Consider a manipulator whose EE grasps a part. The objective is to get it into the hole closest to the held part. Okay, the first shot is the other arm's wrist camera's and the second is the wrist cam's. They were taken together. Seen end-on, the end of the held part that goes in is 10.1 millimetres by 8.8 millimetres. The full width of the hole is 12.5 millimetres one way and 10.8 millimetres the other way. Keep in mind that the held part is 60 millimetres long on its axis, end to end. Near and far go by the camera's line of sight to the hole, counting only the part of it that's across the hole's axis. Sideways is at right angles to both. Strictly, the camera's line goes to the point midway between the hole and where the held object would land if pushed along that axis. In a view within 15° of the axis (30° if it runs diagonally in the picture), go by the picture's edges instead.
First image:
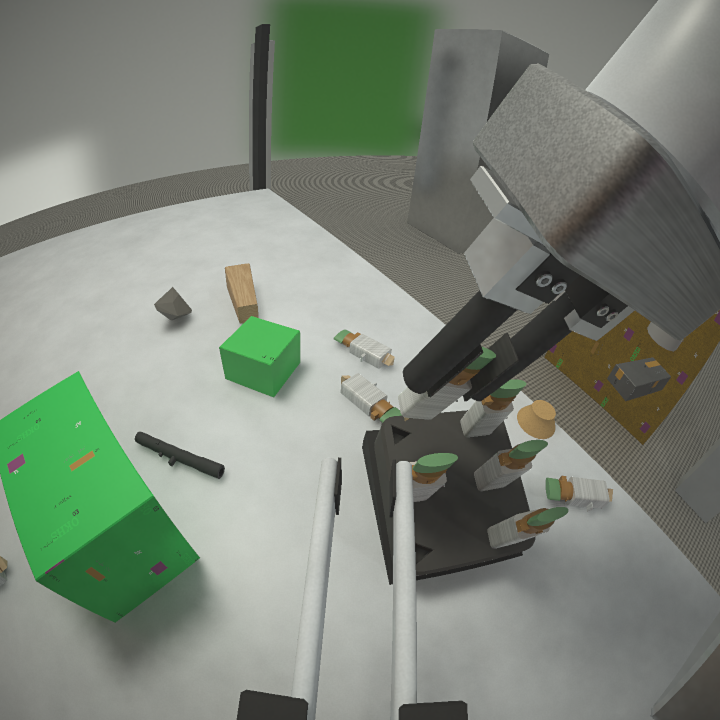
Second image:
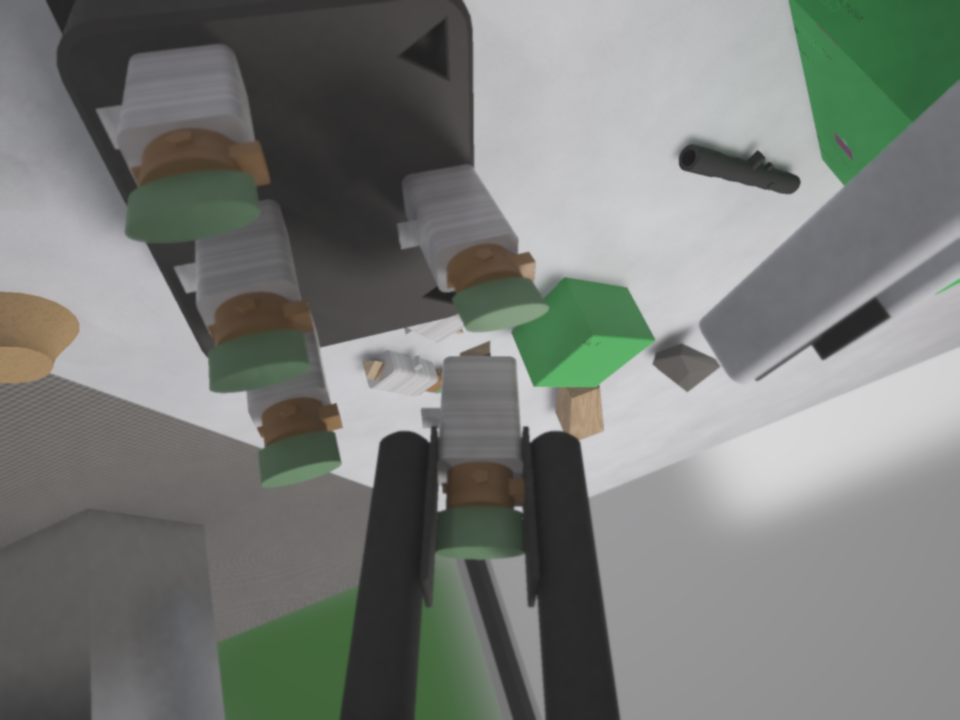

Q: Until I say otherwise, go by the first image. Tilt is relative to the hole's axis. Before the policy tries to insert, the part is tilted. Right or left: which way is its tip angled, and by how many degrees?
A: Left, 16.0 degrees

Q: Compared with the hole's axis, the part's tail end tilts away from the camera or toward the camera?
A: away

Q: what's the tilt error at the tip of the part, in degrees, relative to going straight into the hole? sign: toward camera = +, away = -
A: +10.1°

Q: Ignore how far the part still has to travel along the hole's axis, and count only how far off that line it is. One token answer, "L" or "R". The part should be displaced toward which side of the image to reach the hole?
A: R

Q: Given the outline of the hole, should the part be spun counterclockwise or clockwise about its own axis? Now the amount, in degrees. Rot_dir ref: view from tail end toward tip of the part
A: 0.3° counterclockwise

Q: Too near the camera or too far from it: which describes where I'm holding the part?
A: Too near the camera.

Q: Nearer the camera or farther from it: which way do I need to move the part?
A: Farther from it.
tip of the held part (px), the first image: (407, 413)
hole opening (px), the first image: (399, 434)
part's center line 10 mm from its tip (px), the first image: (417, 405)
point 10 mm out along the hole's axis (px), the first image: (402, 427)
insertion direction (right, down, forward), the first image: [-0.12, 0.57, 0.81]
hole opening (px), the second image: (445, 291)
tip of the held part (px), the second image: (479, 352)
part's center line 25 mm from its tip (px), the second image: (479, 422)
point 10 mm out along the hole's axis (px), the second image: (455, 312)
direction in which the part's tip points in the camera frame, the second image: [0.00, -0.73, 0.69]
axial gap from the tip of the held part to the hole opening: 28.5 mm
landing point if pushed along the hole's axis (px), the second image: (450, 289)
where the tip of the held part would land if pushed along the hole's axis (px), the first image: (396, 435)

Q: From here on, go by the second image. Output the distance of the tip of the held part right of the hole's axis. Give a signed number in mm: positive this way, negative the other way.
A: 1.7
